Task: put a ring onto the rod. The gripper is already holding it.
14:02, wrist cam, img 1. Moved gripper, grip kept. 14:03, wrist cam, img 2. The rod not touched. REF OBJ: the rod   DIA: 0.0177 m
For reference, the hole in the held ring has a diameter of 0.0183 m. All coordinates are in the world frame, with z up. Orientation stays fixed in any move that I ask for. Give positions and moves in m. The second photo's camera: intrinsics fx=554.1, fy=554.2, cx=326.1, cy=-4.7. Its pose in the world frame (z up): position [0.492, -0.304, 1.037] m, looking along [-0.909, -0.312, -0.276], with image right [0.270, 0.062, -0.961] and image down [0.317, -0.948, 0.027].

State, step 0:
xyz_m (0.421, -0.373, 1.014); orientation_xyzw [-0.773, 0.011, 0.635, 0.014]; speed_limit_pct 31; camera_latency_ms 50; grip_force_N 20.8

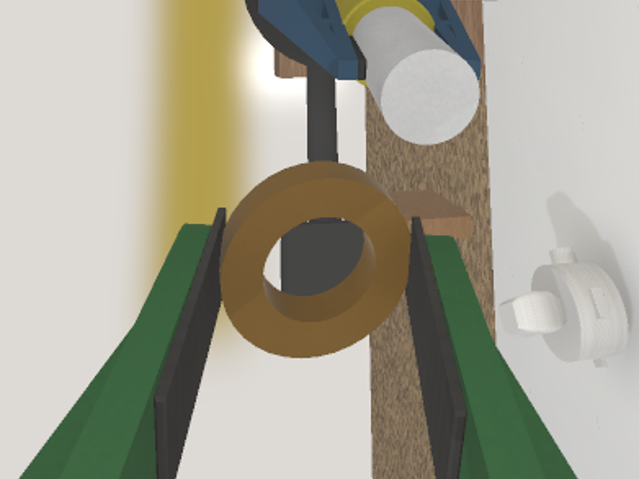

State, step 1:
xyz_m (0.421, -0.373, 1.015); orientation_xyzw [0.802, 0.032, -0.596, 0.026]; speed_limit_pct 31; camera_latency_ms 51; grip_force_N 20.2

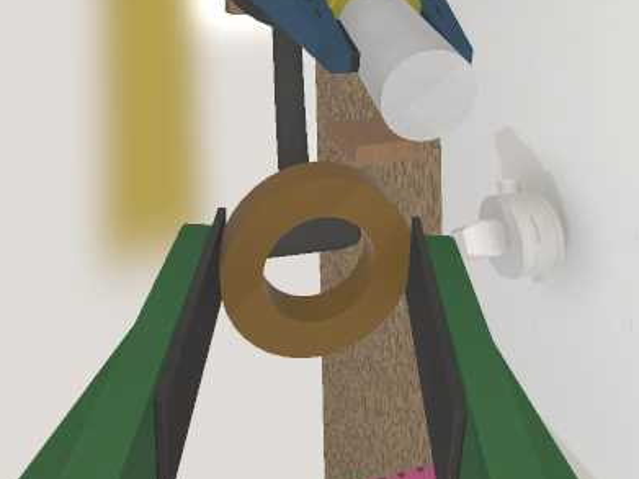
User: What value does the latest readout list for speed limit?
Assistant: 31%
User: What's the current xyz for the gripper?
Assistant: (0.421, -0.373, 1.015)
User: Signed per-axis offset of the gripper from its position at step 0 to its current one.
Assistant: (0.000, 0.000, 0.001)
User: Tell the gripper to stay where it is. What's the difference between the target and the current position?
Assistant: (0.000, 0.000, 0.000)
